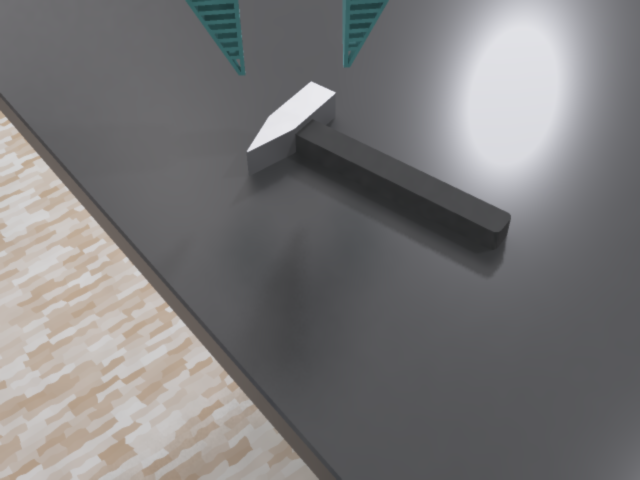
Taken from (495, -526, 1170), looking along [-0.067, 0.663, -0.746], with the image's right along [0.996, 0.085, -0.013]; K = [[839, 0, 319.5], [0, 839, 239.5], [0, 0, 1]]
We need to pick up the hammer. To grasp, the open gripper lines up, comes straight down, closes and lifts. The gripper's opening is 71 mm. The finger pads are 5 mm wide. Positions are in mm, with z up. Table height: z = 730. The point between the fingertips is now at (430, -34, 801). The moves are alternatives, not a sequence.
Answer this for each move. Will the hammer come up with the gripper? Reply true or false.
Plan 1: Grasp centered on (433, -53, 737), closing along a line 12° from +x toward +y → false
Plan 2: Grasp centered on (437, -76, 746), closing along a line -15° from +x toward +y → false
